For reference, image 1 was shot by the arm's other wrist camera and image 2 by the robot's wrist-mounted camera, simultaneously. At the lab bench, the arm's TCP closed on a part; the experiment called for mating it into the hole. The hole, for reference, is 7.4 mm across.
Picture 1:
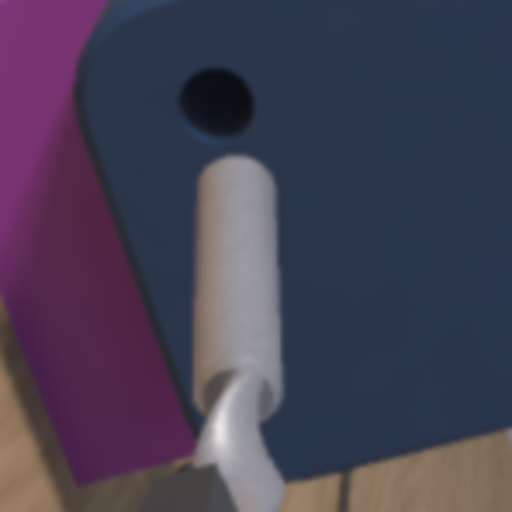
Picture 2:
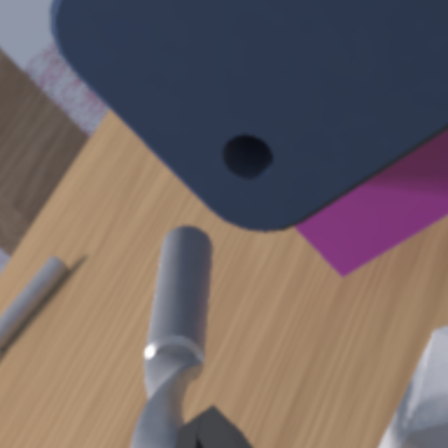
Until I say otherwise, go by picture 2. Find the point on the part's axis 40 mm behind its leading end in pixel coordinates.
(167, 422)
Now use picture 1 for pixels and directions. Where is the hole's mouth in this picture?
(216, 105)
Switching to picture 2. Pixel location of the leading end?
(187, 246)
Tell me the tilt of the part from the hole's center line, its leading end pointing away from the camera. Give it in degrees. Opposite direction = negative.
12
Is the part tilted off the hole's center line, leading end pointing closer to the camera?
no
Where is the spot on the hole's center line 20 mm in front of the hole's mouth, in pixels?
(218, 236)
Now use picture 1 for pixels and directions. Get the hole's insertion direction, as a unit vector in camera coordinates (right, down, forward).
[0.08, -0.51, 0.86]
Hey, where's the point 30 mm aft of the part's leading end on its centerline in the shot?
(237, 408)
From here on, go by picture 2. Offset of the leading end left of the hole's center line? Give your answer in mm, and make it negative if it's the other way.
3.3
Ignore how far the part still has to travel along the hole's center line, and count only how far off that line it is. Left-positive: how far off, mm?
3.3 mm
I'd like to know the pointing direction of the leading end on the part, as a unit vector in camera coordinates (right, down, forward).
[0.06, -0.53, 0.85]
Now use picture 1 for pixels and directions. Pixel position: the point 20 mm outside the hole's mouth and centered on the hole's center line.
(197, 170)
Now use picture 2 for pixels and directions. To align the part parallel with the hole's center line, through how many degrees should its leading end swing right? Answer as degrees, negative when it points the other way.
7
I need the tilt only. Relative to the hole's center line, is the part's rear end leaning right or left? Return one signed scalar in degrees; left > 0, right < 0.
-7
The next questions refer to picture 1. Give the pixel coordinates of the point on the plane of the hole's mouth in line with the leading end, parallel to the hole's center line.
(256, 97)
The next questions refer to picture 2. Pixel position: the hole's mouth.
(247, 157)
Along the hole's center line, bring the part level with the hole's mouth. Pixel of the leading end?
(230, 136)
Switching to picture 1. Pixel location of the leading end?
(235, 187)
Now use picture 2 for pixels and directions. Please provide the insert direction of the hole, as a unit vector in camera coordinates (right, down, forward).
[0.23, -0.65, 0.73]
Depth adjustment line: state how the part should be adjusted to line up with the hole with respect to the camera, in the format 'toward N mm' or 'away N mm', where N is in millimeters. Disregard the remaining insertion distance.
away 2.2 mm
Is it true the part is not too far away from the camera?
Yes
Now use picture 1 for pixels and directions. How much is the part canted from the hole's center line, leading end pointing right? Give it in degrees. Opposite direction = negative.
-8
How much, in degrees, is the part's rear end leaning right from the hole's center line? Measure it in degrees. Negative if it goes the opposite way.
8
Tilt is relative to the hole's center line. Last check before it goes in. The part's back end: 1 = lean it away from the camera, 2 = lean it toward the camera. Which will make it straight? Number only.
2
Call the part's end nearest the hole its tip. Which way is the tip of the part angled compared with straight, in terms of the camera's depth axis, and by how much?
Toward the camera, 12°
